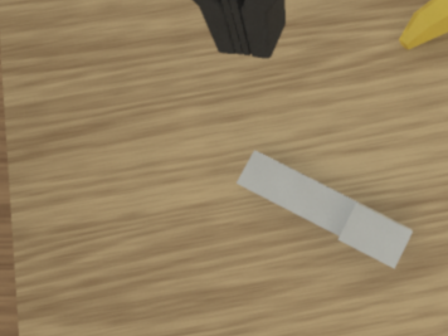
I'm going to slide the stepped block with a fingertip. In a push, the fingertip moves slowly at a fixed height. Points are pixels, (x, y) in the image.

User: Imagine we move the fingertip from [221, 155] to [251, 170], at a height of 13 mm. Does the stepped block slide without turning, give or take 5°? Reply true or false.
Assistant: true
